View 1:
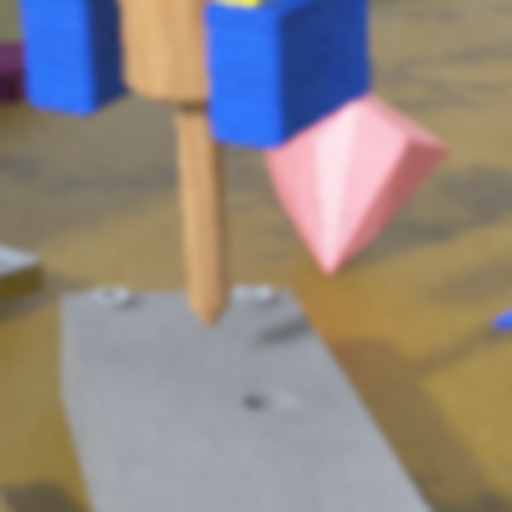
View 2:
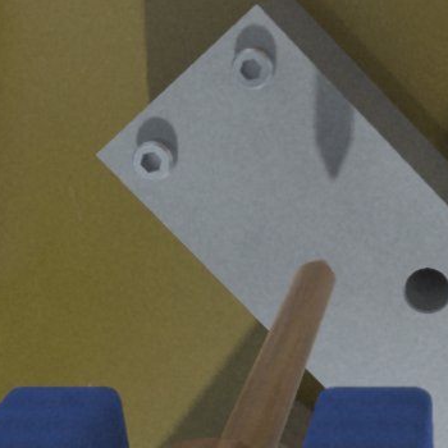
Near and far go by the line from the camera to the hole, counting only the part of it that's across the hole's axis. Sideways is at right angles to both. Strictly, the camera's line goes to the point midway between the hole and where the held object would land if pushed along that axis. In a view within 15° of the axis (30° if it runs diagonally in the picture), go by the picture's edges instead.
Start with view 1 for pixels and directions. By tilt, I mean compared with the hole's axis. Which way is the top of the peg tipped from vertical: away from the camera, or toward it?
toward
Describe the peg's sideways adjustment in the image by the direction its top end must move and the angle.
Right, 4°
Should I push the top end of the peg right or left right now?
Right
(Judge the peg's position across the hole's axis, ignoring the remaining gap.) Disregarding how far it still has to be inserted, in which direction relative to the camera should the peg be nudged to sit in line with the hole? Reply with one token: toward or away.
toward
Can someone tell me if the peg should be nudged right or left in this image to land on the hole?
It should be nudged right.
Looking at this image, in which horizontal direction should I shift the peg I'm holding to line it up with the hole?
To the right.
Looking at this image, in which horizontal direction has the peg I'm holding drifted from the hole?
To the left.
